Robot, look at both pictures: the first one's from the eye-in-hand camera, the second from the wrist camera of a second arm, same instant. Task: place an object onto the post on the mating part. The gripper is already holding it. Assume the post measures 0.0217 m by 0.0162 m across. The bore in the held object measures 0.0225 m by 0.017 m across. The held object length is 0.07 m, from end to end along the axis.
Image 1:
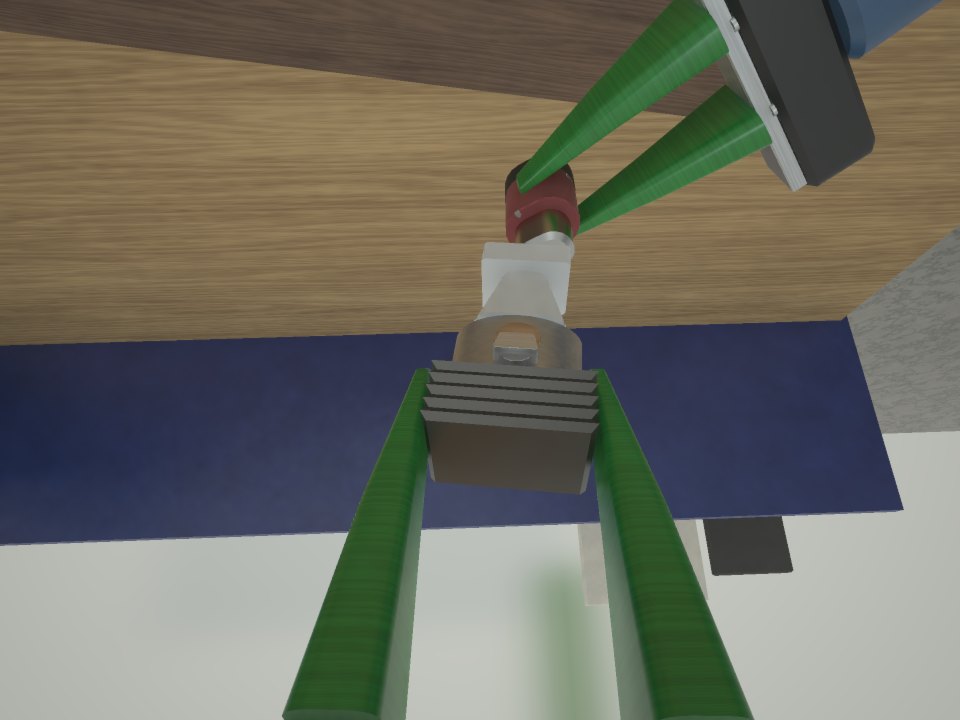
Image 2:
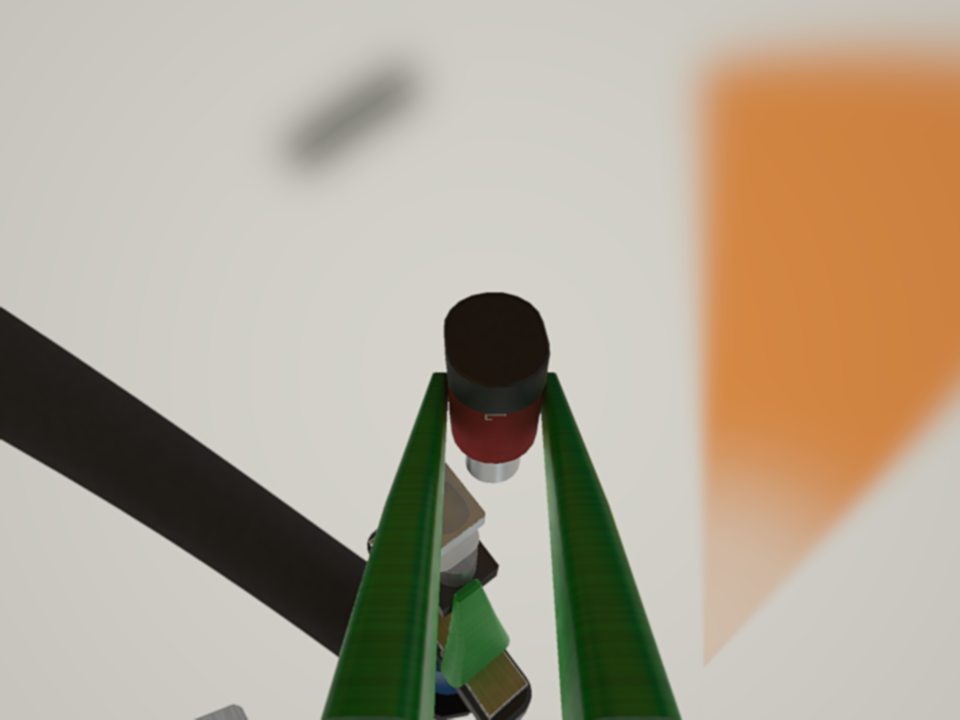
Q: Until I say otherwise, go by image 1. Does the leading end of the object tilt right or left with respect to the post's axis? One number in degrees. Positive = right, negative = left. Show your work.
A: Leading end at (526, 270)
50 mm back along its center line: (513, 394)
If it were straight, that would be at (532, 389)
The difference has a component of 18.9 px left
At about 3.95 px/mm, that's 18.9 / 3.95 = 4.8 mm
Its tail end leans asin(4.8 / 50) = 6° that way, so its leading end points right
So: 6

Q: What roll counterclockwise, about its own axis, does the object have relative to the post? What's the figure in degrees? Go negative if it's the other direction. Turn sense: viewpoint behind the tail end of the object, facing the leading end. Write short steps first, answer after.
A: Across its leading end, its midline runs from (485, 268) to (568, 272)
Matched to the post, that would run from (490, 284) to (564, 255)
So it's rolled about 30° clockwise
So: -30

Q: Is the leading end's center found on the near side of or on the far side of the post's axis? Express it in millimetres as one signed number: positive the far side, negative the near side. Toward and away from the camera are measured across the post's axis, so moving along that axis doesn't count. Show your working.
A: Image 1: leading end at (526, 270), post at (545, 257)
Image 2: leading end at (439, 502), post at (490, 453)
Let g be the gap along the axis, d the offset away from image 1's camera, and s the offset to the right in image 1
s ≈ -6.5 mm
In image 1 it looks 3.3 mm out along the axis: 0.58 g + 0.81 d + 0.02 s = 3.3
In image 2 it looks 16.6 mm out along the axis: 0.5 g - 0.49 d + 0.71 s = 16.6
Solving: g = 27.4 mm, d = -15.4 mm
So: -15.4

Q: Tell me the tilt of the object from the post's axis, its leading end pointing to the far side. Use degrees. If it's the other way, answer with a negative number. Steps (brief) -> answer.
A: If it were straight, the object would be seen about 37° from end-on
It's seen about 39° from end-on
Its tail end leans 39 - 37 = 2° to the far side, so its leading end points to the near side
So: -2

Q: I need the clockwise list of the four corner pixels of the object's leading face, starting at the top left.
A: (484, 241), (571, 245), (565, 297), (485, 293)

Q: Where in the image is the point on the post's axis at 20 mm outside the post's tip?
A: (548, 292)

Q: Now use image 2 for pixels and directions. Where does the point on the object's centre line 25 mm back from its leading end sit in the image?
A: (440, 526)

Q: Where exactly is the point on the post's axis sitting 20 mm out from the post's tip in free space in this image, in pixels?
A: (489, 485)

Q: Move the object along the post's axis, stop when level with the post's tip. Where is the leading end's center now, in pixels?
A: (435, 461)

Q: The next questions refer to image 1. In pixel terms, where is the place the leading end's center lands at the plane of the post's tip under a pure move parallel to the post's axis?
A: (524, 222)

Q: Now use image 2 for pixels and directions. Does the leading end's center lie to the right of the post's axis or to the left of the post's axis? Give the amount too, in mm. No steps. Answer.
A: 16.5 mm left

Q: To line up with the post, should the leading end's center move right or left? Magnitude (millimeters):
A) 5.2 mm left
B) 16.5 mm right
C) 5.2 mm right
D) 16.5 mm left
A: B
